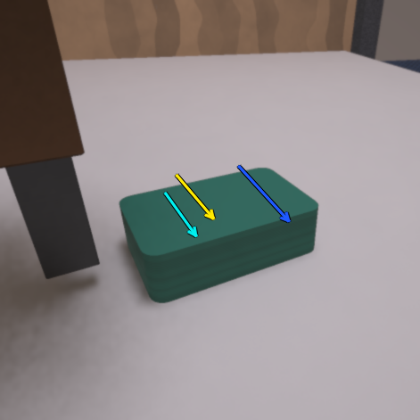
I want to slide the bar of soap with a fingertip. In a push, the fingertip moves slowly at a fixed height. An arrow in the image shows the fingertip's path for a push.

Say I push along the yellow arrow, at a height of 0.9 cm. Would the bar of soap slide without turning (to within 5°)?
Yes
